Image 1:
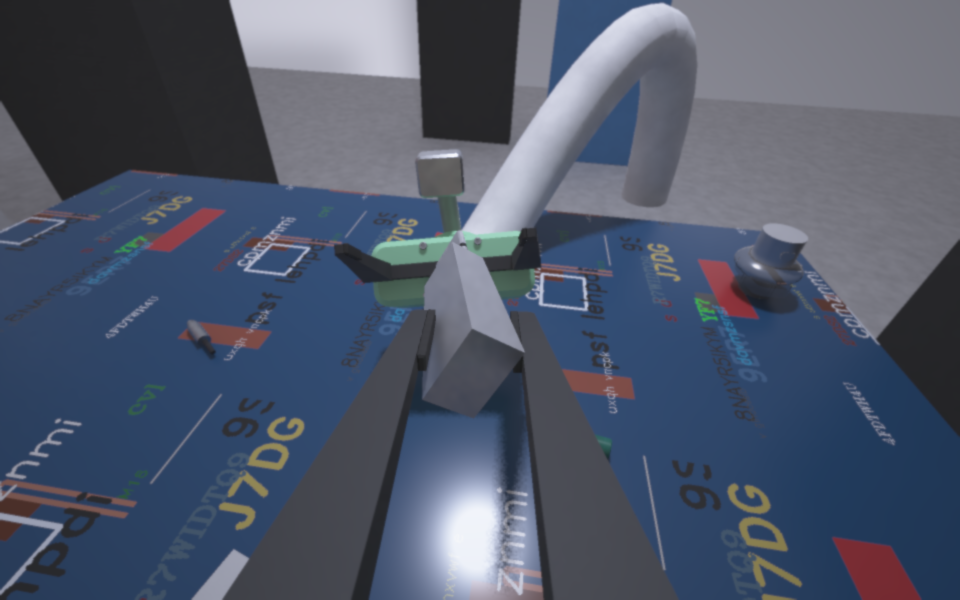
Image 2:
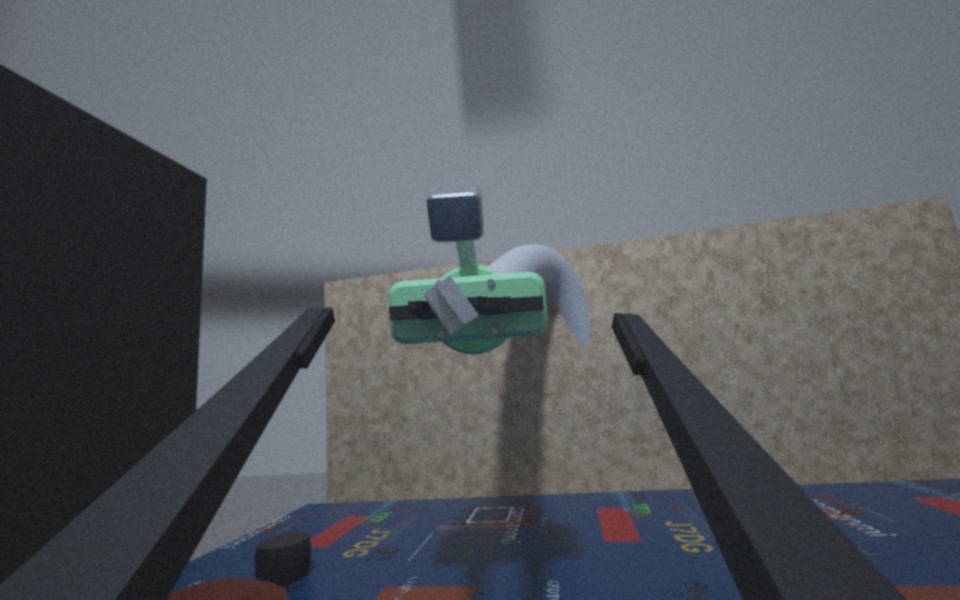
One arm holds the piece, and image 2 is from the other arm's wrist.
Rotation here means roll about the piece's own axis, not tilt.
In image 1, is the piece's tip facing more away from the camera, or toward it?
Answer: Away
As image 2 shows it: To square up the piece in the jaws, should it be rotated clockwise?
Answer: Yes
